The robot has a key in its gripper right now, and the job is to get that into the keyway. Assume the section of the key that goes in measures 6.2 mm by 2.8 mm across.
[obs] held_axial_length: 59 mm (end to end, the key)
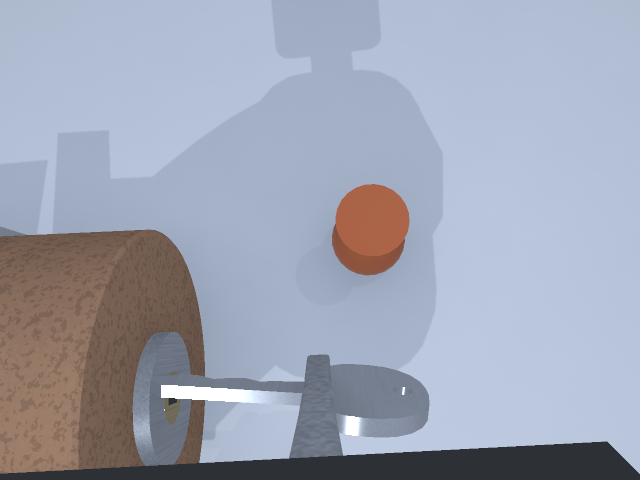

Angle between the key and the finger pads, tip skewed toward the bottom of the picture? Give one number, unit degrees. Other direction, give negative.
-7
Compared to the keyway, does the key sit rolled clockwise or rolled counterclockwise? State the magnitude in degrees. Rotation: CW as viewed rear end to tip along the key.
counterclockwise, 19 deg
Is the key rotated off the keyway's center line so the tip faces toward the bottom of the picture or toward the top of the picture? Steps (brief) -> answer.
Tip at (151, 383)
50 mm back along its center line: (385, 398)
If it were straight, that would be at (387, 376)
The difference has a component of 22.0 px toward the bottom of the picture
At about 4.92 px/mm, that's 22.0 / 4.92 = 4.5 mm
Its rear end leans asin(4.5 / 50) = 5° that way, so its tip points toward the top of the picture
Answer: up
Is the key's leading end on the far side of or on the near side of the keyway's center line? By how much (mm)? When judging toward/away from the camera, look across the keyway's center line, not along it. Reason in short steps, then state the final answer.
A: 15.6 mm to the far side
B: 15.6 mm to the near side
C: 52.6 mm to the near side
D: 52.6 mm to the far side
Tip at (151, 383), keyway at (172, 397)
Gap along the axis ≈ 0.3 mm
Pushed straight in, it lands at (150, 383)
Its miss has a component of 23.3 px to the near side
Scale that way ≈ 1.49 px/mm
Offset = 23.3 / 1.49 = 15.6 mm
Answer: B
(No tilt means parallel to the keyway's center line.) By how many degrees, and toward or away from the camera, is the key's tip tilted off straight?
4 degrees, toward the camera.
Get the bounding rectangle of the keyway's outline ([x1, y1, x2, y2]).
[168, 389, 177, 405]
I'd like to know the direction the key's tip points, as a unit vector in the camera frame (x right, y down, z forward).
[-1.00, -0.06, 0.00]
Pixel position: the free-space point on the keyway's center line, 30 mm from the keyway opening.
(297, 393)
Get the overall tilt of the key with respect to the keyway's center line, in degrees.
7 deg
